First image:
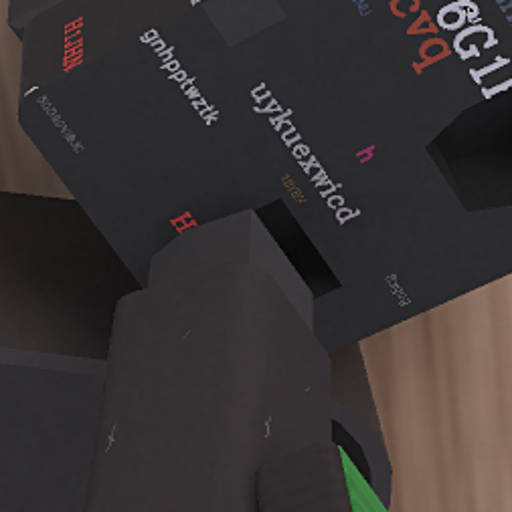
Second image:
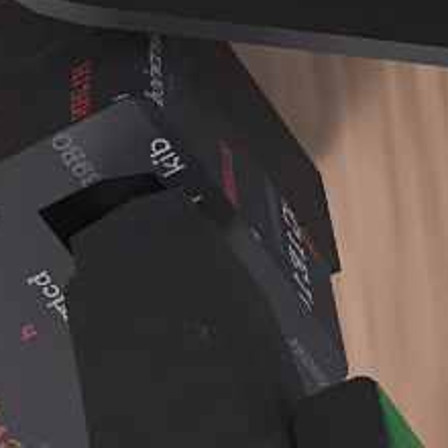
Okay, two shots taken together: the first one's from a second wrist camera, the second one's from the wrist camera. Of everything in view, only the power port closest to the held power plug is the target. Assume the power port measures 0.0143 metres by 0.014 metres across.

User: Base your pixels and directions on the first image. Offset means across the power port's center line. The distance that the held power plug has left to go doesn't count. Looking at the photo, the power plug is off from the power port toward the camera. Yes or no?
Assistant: Yes
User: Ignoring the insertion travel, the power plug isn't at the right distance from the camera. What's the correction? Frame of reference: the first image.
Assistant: Move it farther from the camera.
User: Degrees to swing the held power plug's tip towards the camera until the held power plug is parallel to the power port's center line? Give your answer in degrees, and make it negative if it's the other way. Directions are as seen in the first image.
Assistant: -5
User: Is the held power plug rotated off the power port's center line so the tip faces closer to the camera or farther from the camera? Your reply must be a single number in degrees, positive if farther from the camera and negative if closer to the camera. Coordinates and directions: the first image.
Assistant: -5
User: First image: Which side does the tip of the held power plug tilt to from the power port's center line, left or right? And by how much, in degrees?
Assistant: right, 9°
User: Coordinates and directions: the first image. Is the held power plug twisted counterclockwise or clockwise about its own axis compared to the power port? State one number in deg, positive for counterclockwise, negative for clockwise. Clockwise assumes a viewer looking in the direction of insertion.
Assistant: 0
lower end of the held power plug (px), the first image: (227, 267)
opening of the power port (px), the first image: (255, 268)
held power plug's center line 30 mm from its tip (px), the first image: (209, 508)
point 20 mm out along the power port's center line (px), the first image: (279, 404)
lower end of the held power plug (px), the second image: (152, 246)
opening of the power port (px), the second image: (122, 228)
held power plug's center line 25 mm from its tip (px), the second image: (198, 406)
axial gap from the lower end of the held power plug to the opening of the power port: 1.4 mm
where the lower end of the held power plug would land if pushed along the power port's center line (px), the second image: (152, 238)
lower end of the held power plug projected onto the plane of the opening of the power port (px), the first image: (225, 259)
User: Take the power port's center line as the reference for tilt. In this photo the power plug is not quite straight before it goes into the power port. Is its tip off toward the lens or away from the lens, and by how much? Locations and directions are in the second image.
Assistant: Away from the lens, 6°
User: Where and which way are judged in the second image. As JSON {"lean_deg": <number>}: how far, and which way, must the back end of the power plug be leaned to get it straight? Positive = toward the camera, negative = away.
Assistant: {"lean_deg": -6}
